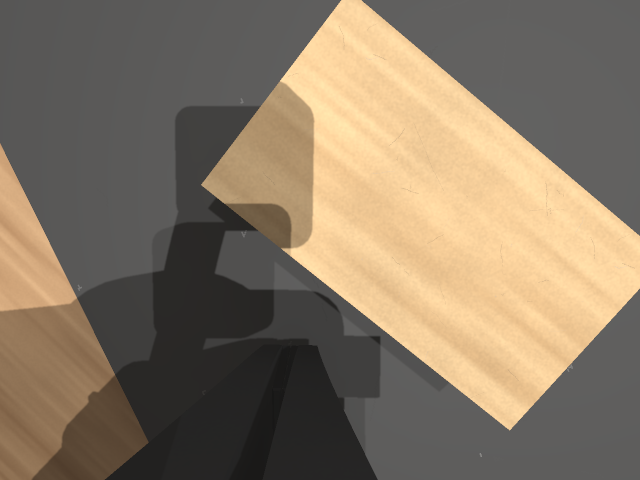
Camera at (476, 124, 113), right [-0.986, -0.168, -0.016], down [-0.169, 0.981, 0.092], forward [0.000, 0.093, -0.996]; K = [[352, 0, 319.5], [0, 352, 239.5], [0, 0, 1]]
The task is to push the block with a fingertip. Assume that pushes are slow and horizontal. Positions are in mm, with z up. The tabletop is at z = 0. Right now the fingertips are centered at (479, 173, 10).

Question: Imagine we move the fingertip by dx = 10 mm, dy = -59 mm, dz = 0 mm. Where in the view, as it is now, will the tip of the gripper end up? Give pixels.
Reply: (289, 164)

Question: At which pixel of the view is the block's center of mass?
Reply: (416, 219)

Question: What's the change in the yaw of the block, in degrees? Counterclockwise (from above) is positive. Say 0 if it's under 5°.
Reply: -29
